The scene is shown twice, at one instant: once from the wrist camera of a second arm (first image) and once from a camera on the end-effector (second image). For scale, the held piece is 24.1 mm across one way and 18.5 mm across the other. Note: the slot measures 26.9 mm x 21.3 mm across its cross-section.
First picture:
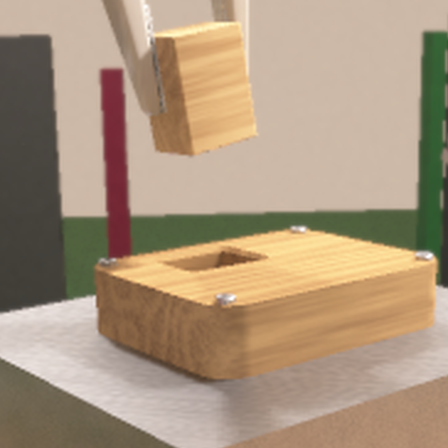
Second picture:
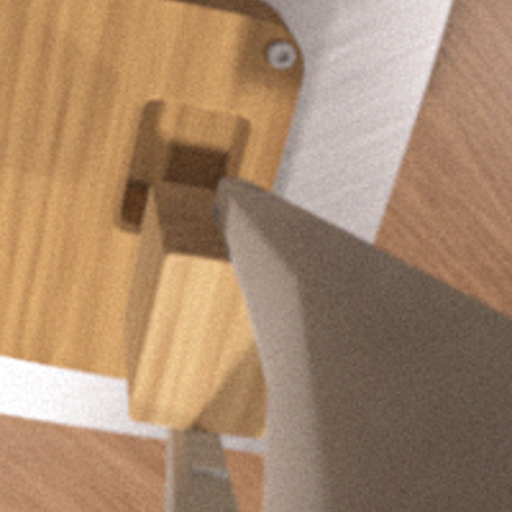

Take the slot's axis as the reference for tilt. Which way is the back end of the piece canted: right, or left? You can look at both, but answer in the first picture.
It's canted left.
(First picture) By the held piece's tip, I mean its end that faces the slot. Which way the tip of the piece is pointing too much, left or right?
It points too much to the right.
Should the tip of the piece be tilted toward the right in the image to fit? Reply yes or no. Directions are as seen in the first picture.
no
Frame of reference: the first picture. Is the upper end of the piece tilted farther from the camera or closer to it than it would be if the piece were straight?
closer
